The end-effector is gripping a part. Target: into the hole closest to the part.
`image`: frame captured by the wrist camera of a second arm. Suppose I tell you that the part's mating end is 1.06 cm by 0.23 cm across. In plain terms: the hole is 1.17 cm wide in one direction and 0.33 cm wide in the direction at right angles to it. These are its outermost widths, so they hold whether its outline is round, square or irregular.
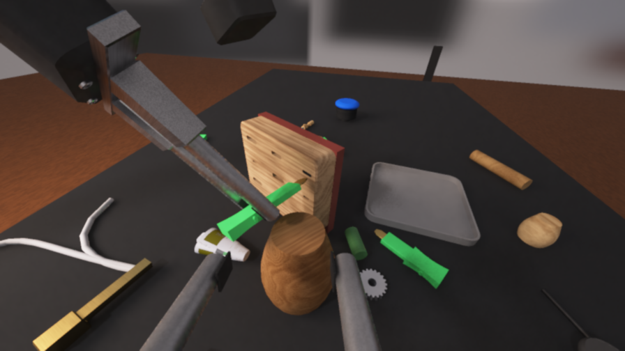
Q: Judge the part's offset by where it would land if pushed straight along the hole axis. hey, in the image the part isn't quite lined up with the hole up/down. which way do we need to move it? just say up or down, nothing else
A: up

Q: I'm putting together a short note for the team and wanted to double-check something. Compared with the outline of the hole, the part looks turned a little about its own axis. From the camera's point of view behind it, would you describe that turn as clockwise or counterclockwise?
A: Counterclockwise

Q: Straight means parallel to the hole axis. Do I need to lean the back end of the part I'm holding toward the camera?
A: Yes.

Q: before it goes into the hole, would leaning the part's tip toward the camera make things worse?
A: yes

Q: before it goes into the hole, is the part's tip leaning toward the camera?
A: yes

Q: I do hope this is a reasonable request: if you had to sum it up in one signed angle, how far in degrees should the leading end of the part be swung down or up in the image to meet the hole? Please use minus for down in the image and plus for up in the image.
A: -3°

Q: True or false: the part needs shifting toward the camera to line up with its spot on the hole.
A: True

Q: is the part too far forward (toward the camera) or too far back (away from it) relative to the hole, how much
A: too far back, 2.7 mm

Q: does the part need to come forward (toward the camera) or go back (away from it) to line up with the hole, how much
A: forward, 2.7 mm
